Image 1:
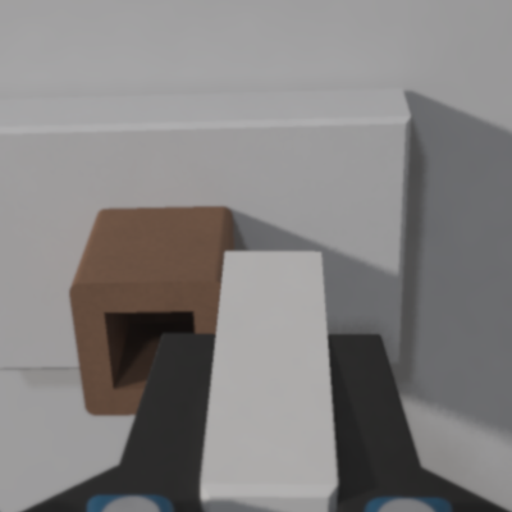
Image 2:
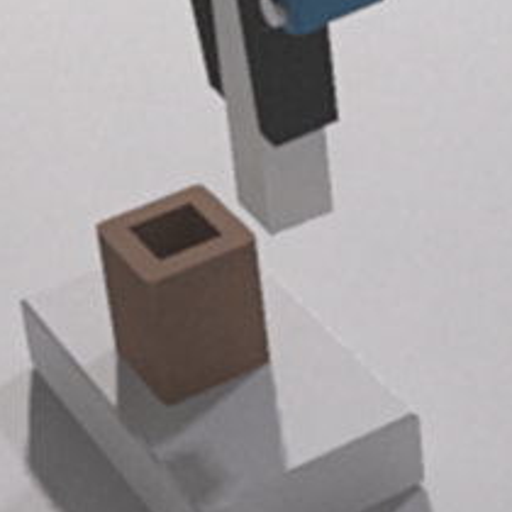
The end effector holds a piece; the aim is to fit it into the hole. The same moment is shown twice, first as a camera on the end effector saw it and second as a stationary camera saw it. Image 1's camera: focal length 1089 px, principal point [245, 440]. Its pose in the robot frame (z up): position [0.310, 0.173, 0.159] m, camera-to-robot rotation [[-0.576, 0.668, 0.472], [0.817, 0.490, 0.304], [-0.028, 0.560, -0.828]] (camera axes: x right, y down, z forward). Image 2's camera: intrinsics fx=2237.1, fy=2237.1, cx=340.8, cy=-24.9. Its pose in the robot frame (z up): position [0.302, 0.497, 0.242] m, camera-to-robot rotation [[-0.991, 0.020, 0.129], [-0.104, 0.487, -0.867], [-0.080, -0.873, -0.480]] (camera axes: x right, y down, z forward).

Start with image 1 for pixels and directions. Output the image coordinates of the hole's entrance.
[152, 351]

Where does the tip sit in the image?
[272, 292]

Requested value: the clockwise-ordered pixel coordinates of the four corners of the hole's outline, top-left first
[103, 312], [193, 310], [199, 388], [113, 389]

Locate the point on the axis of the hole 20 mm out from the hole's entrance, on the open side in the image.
[135, 433]

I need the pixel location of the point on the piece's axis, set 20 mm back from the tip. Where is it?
[271, 376]

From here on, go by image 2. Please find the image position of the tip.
[285, 210]

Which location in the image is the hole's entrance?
[175, 231]

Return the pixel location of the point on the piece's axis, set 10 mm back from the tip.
[279, 158]

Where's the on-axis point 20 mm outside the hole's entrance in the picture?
[160, 128]

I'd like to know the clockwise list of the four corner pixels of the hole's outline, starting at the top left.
[126, 227], [190, 202], [224, 235], [159, 261]

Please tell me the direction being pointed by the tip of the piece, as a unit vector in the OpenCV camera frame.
[0.08, 0.87, 0.48]

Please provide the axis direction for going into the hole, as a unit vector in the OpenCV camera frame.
[0.08, 0.87, 0.48]

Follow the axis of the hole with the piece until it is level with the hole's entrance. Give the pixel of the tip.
[290, 251]

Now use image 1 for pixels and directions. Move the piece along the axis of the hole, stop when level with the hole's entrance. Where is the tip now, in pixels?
[273, 264]

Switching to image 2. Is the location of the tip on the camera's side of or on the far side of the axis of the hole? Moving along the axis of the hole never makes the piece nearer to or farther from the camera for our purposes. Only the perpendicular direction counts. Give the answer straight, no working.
Camera's side

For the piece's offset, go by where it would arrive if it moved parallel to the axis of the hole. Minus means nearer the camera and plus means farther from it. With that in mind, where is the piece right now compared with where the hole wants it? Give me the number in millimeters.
-10 mm

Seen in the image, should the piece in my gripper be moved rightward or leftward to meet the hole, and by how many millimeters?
Leftward, 18 mm

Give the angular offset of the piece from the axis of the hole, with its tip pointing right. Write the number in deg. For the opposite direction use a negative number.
0.0

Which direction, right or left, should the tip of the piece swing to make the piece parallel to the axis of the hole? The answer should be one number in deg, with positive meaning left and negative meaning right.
0.0

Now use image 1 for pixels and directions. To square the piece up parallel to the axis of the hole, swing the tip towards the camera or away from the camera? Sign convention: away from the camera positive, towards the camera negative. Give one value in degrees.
0.0

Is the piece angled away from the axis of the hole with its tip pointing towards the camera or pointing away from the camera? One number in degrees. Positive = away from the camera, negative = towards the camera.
0.0
